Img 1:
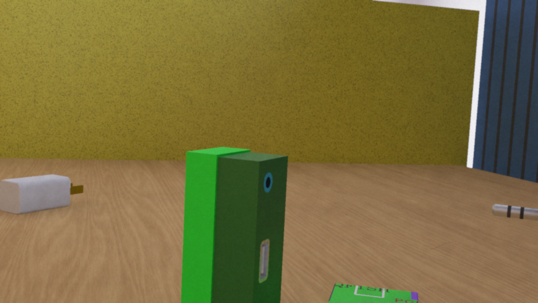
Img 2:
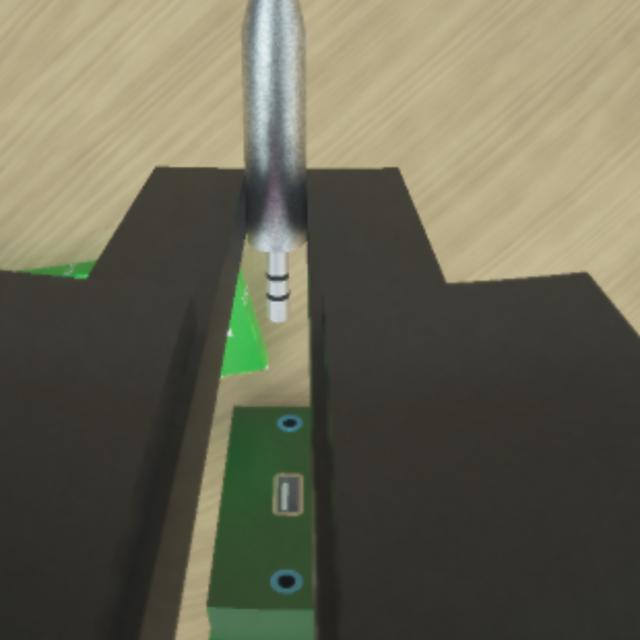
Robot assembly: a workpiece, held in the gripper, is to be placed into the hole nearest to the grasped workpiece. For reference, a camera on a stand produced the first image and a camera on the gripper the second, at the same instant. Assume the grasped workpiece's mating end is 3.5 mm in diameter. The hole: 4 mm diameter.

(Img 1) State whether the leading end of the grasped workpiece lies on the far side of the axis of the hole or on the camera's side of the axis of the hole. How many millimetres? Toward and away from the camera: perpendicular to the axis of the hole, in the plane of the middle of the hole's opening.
0 mm
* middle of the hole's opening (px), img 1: [268, 182]
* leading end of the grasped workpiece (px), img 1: [492, 209]
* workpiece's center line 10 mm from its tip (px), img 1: [528, 213]
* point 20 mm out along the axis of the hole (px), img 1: [322, 188]
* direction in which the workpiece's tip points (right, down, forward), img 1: [-0.91, -0.09, 0.41]
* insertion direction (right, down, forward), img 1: [-0.90, -0.09, 0.42]
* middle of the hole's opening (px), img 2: [286, 581]
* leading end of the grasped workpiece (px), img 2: [278, 318]
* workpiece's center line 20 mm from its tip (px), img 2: [276, 201]
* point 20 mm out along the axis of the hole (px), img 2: [284, 530]
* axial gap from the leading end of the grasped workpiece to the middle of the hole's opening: 74 mm
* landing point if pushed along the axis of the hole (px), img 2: [285, 581]
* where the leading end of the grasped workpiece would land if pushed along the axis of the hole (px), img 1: [268, 182]
